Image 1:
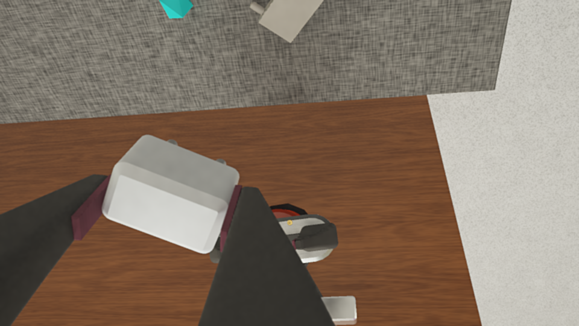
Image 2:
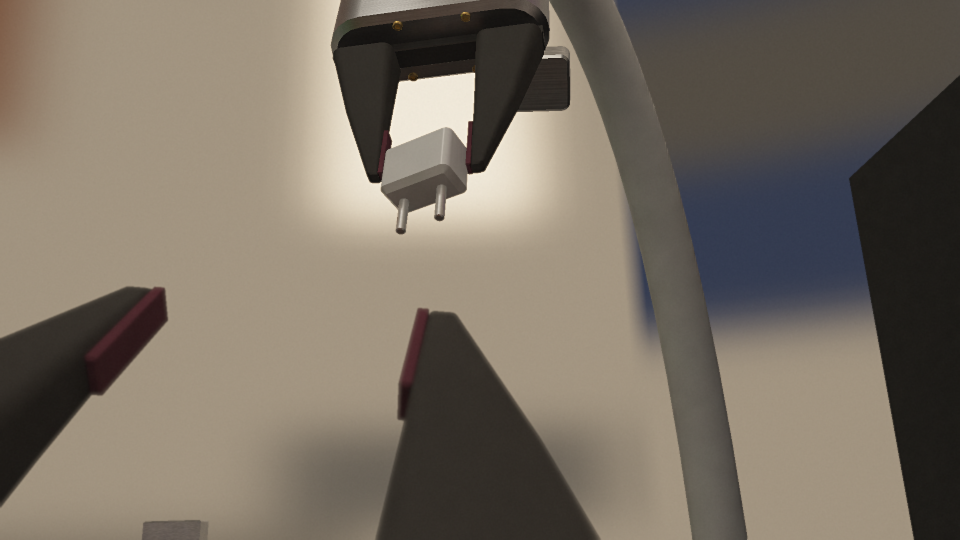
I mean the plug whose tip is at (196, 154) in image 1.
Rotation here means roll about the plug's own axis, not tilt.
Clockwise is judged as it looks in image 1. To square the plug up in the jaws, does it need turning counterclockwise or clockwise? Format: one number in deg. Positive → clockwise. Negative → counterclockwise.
-19

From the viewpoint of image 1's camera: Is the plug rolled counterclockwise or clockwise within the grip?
Clockwise

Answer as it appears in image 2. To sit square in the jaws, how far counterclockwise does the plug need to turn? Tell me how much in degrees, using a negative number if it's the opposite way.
-19

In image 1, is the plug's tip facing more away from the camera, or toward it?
Away

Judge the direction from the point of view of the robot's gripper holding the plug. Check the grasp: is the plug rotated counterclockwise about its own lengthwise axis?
No
